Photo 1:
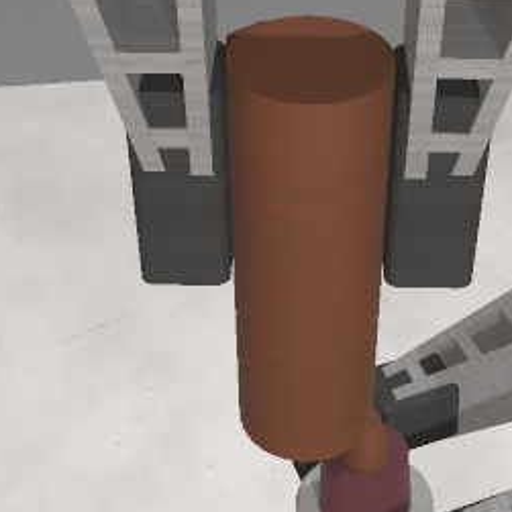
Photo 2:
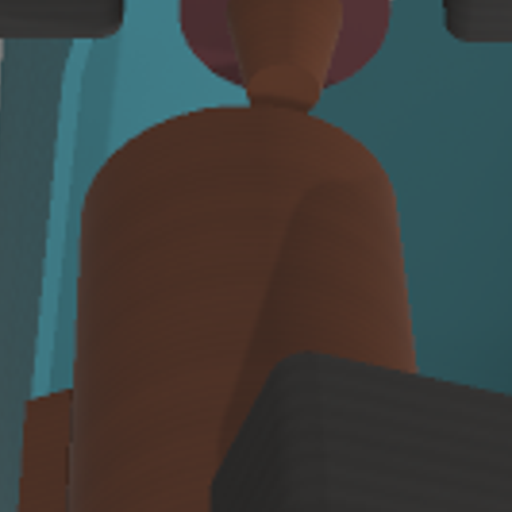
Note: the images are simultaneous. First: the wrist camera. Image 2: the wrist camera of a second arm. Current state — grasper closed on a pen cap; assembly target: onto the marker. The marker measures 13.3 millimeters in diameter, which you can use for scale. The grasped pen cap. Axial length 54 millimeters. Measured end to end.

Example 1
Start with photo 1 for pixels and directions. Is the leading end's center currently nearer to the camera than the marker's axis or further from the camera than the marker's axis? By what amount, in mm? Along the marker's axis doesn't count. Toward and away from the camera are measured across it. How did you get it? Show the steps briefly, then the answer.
Photo 1: leading end at (305, 410), marker at (365, 418)
Photo 2: leading end at (239, 220), marker at (283, 92)
Let g be the gap along the axis, d the offset away from photo 1's camera, and s the offset to the right in photo 1
s ≈ -7.9 mm
In photo 1 it looks 0.9 mm out along the axis: 0.69 g + 0.72 d + 0.03 s = 0.9
In photo 2 it looks 7.1 mm out along the axis: 0.66 g - 0.26 d - 0.7 s = 7.1
Solving: g = 2.2 mm, d = -0.5 mm
Answer: 0.5 mm nearer
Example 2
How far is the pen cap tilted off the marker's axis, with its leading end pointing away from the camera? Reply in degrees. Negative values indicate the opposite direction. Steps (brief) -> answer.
If it were straight, the pen cap would be seen about 44° from end-on
It's seen about 41° from end-on
Its rear end leans 44 - 41 = 3° nearer to the camera, so its leading end points further from the camera
Answer: 3
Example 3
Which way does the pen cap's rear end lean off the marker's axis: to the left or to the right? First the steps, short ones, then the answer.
Leading end at (305, 410)
50 mm back along its center line: (310, 88)
If it were straight, that would be at (296, 77)
The difference has a component of 14.3 px to the right
At about 9.52 px/mm, that's 14.3 / 9.52 = 1.5 mm
Its rear end leans asin(1.5 / 50) = 2° that way, so its leading end points to the left
Answer: Right
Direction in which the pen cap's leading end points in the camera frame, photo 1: [-0.03, 0.78, 0.63]
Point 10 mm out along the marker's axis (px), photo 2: (281, 224)
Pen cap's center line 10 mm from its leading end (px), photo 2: (245, 357)
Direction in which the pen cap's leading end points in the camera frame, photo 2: [-0.08, -0.58, 0.81]
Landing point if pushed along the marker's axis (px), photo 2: (240, 193)
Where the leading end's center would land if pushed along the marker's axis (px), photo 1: (306, 421)
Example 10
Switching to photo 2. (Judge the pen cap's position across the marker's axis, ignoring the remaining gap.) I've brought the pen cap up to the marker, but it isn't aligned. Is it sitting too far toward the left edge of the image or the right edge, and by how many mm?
The left edge, 2.2 mm
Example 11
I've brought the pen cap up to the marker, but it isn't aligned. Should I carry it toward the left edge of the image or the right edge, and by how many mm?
The right edge, 2.2 mm
